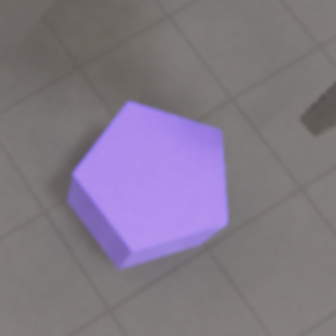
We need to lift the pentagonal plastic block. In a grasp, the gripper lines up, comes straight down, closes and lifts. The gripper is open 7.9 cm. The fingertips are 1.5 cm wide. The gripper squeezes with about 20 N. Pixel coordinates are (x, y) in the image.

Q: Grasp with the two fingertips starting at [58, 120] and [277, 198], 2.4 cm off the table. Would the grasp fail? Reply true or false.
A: false
